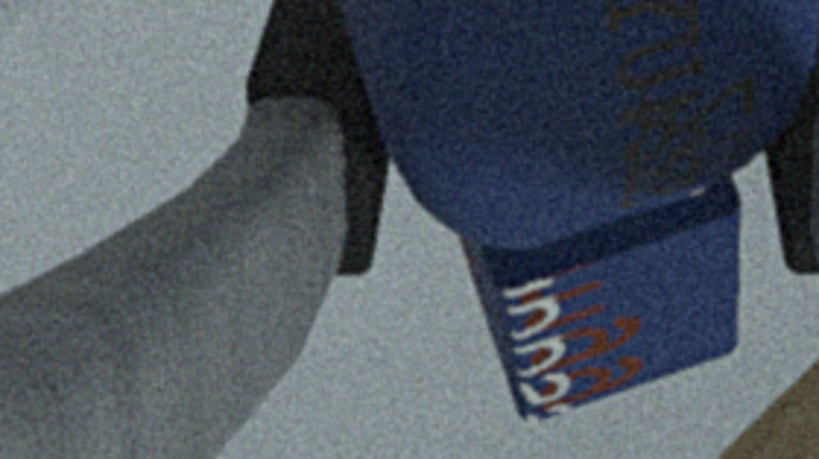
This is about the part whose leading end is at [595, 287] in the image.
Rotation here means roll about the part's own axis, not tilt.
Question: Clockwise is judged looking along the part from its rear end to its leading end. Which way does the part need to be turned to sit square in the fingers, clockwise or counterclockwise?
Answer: Clockwise
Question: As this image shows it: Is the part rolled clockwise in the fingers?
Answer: No
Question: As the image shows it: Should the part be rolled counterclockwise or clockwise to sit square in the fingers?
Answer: Clockwise
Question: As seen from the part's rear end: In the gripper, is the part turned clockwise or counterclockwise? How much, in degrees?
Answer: 19° counterclockwise
